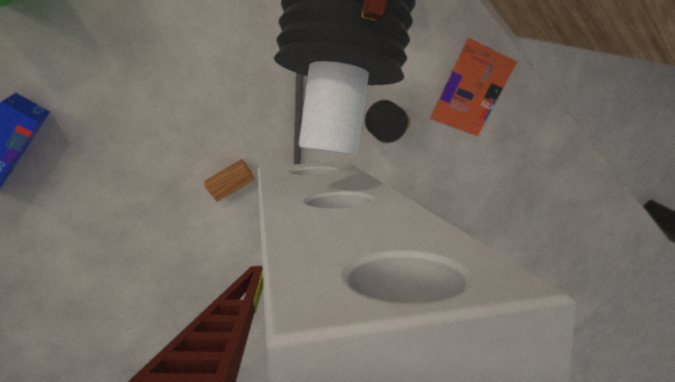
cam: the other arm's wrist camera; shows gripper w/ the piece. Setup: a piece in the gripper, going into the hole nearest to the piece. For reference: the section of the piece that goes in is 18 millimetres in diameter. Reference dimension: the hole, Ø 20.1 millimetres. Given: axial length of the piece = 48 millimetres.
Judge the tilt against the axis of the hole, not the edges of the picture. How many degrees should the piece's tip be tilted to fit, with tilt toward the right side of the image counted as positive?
10.5°

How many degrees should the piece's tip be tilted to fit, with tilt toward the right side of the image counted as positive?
10.5°

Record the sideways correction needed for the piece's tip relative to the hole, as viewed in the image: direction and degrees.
Right, 10.5°

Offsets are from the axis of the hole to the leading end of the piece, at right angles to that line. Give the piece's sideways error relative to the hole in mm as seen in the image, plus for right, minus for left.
-2.7 mm

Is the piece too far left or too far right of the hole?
left

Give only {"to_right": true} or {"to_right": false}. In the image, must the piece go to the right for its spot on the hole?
{"to_right": true}

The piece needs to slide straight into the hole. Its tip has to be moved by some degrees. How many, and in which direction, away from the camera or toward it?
8.3 degrees, away from the camera.

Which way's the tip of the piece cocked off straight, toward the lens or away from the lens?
Toward

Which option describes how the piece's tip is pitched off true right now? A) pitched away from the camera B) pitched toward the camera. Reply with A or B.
B
